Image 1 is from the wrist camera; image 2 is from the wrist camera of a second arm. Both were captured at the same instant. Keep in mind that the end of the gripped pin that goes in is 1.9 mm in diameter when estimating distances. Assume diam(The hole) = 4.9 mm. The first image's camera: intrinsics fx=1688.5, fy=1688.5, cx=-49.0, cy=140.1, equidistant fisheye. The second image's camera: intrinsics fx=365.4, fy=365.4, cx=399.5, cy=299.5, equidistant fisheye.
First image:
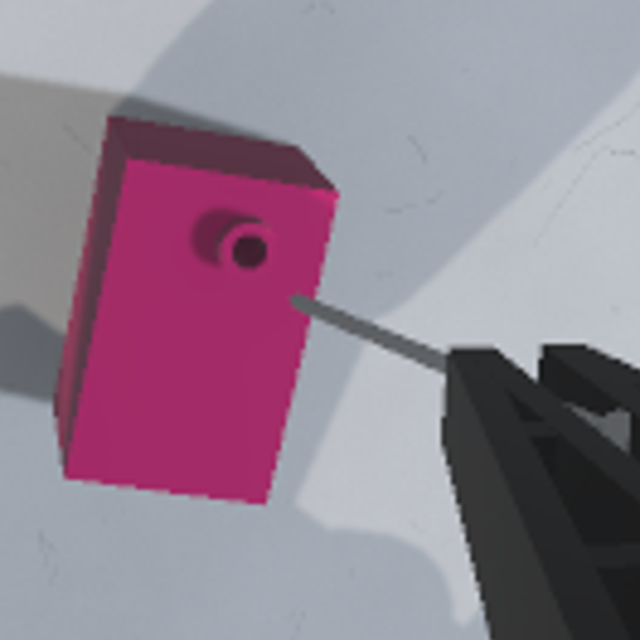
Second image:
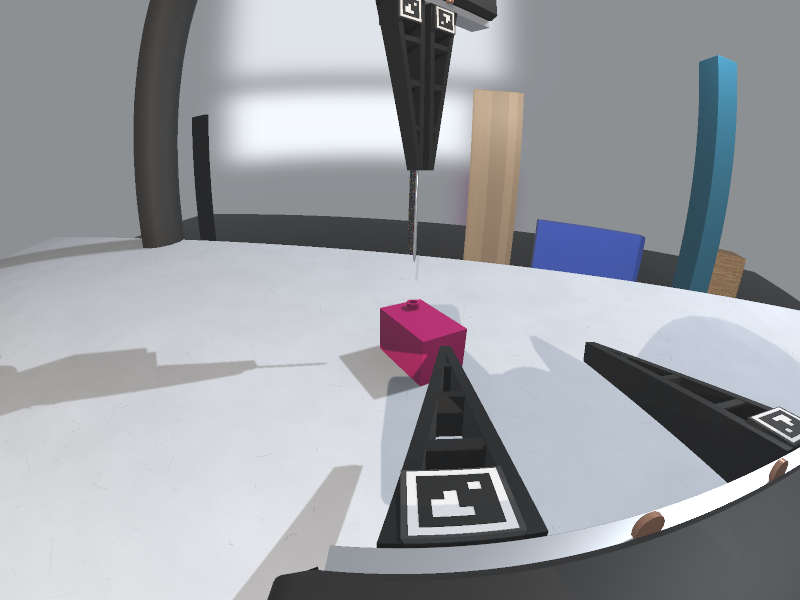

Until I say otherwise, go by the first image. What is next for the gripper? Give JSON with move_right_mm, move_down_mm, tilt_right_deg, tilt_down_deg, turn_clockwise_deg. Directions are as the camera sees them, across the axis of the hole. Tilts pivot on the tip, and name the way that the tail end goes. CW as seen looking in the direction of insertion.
{"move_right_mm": -0.7, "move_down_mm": 1.4, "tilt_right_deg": -9, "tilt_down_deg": 9, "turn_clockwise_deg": 0}
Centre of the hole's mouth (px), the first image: (249, 252)
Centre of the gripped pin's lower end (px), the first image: (290, 298)
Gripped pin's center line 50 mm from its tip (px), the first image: (475, 377)
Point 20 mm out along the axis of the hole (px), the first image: (277, 298)
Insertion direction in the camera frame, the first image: [0.00, -0.22, 0.98]
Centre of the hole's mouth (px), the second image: (413, 301)
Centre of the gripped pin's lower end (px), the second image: (414, 262)
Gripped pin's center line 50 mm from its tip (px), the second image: (417, 177)
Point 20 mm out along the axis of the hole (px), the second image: (414, 270)
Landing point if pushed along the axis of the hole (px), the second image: (412, 300)
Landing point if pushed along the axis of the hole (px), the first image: (255, 241)
